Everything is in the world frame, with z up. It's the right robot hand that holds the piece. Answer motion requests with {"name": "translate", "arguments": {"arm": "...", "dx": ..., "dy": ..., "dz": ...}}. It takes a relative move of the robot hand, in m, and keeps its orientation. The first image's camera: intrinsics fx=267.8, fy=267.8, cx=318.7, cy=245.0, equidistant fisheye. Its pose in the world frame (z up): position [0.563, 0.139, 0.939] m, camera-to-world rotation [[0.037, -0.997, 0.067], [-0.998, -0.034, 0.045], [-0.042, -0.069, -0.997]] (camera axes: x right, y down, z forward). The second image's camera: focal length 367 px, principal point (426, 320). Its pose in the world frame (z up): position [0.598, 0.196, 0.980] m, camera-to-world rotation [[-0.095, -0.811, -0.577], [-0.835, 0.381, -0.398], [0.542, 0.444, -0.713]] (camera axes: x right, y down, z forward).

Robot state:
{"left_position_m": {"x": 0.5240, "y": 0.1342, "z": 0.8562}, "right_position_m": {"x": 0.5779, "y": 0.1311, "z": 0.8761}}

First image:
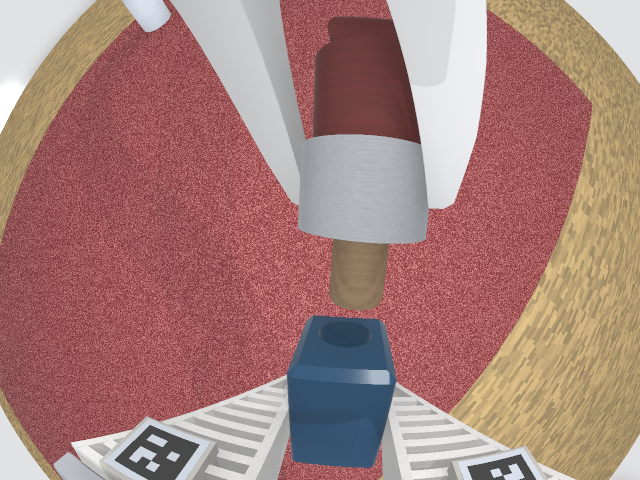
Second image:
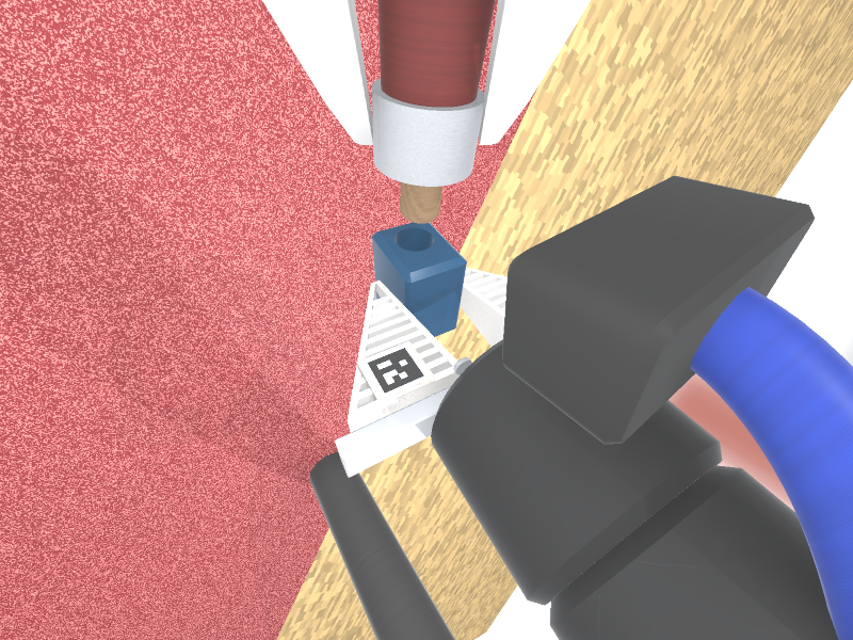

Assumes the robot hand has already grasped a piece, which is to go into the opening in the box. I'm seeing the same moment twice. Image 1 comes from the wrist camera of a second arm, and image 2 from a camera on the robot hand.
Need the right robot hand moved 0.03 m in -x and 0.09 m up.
{"name": "translate", "arguments": {"arm": "right", "dx": -0.0300, "dy": 0.0000, "dz": 0.0900}}
